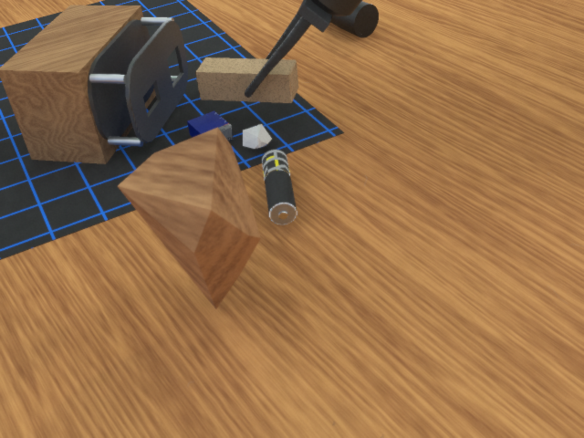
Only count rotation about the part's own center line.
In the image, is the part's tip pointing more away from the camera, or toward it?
Away
